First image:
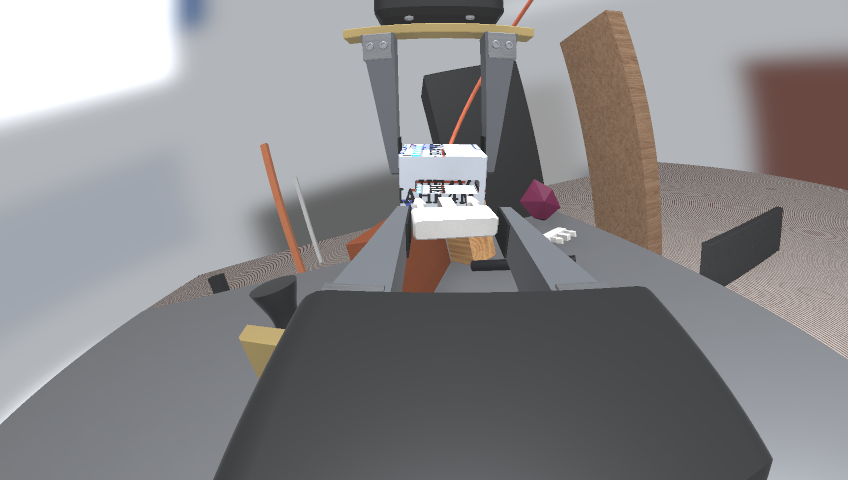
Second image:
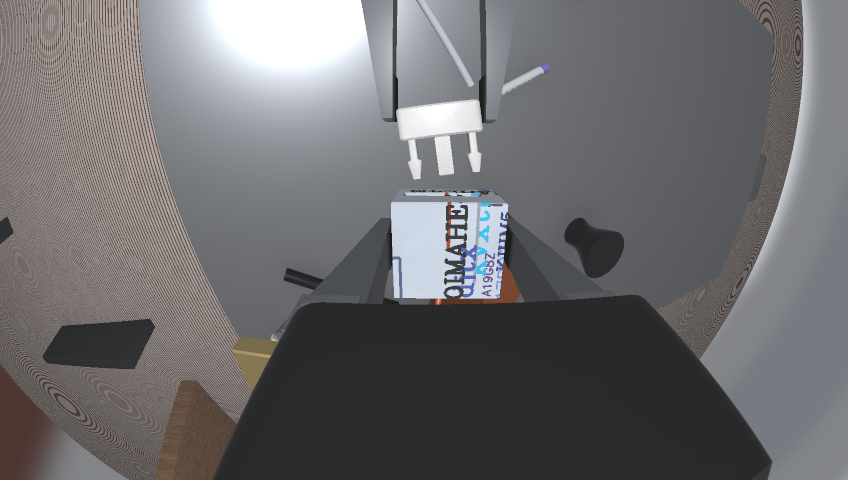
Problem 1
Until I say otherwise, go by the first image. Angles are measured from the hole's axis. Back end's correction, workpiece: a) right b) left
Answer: b
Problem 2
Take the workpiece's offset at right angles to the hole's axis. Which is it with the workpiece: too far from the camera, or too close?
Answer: Too far from the camera, 7.0 mm.
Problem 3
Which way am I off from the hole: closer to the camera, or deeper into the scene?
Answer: Deeper into the scene.
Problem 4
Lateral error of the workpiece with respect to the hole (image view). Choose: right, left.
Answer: Left
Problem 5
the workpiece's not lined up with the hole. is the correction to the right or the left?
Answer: to the right
